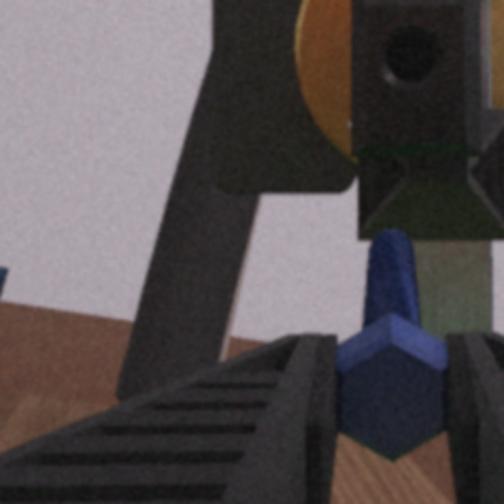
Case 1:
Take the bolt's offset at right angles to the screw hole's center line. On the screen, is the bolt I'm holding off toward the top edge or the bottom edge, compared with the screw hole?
bottom
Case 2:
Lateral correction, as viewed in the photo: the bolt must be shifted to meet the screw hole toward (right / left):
Right
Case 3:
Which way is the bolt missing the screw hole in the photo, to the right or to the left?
It's missing it to the left.
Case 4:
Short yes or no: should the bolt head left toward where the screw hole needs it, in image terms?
No
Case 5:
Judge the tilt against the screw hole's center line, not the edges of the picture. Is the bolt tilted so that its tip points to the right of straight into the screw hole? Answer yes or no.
no
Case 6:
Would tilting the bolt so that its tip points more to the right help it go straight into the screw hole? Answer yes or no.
yes
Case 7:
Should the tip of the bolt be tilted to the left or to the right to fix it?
The tip should be tilted to the right.
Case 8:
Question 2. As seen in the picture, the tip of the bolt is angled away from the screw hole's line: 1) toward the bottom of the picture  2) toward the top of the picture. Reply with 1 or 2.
2
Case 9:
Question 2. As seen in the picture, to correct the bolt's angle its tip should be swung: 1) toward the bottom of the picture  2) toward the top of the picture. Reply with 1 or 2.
1
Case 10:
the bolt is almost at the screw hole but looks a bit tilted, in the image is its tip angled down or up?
its tip is angled up.
